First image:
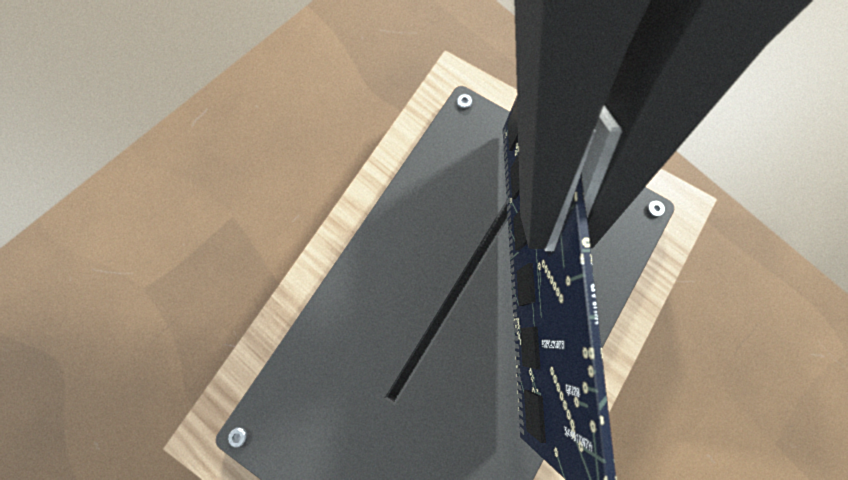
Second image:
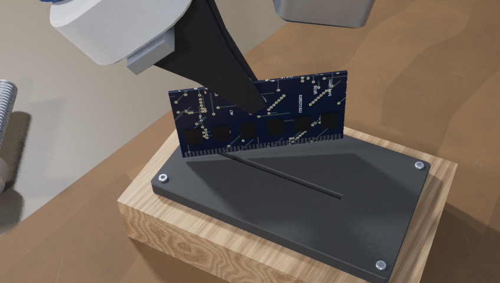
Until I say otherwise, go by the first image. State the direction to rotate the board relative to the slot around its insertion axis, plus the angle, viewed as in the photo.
clockwise, 32°
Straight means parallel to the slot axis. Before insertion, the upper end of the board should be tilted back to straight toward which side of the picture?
Left
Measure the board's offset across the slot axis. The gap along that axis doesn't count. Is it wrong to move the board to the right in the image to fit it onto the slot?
Yes
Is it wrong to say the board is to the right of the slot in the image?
No
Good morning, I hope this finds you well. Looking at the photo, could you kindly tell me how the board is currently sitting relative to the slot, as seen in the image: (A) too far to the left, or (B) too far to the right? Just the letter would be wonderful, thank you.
B
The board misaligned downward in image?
Yes
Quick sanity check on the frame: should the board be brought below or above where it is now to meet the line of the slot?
Above
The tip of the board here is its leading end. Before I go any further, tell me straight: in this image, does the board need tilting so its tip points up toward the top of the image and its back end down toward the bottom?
Yes
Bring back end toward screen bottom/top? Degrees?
Toward screen bottom, 3°
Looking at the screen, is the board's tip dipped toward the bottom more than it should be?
Yes
